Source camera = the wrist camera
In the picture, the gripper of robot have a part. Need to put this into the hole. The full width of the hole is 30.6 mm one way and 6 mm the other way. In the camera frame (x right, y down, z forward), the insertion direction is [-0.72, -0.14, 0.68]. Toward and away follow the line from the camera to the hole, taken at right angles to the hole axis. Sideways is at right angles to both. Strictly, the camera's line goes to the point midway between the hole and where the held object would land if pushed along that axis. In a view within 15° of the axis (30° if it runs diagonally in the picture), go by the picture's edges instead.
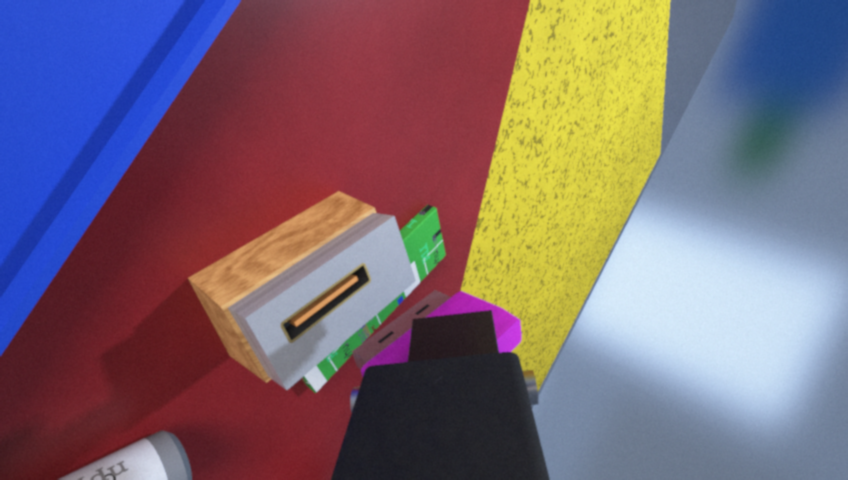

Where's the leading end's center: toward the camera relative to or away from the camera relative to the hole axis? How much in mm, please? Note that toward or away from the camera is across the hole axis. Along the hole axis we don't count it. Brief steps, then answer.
Leading end at (397, 325), hole at (329, 300)
Gap along the axis ≈ 24.8 mm
Pushed straight in, it lands at (343, 303)
Its miss has a component of 13.9 px away from the camera
Scale that way ≈ 2.62 px/mm
Offset = 13.9 / 2.62 = 5.3 mm
=> Away, 5.3 mm

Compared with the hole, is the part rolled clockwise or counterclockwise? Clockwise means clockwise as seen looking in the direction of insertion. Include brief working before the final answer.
Across its leading end, its midline runs from (353, 358) to (436, 297)
Matched to the hole, that would run from (354, 361) to (435, 294)
So it's rolled about 3° clockwise
=> Clockwise

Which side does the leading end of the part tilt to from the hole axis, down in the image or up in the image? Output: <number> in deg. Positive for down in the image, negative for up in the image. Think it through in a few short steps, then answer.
Leading end at (397, 325)
10 mm back along its center line: (423, 340)
If it were straight, that would be at (424, 336)
The difference has a component of 3.9 px down in the image
At about 4.06 px/mm, that's 3.9 / 4.06 = 1.0 mm
Its tail end leans asin(1.0 / 10) = 6° that way, so its leading end points up in the image
=> -6

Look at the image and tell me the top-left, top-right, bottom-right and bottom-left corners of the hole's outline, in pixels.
(282, 324), (363, 264), (369, 280), (291, 340)

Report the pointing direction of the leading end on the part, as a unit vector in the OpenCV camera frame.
[-0.69, -0.24, 0.68]

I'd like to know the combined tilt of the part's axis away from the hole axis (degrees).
6°
